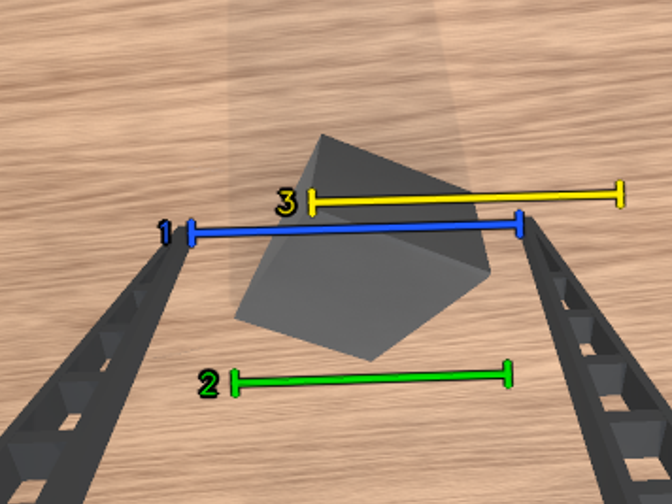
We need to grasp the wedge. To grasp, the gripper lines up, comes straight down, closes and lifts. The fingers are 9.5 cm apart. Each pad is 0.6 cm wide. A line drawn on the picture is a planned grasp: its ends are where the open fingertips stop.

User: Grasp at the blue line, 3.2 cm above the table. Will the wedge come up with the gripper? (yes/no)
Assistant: no
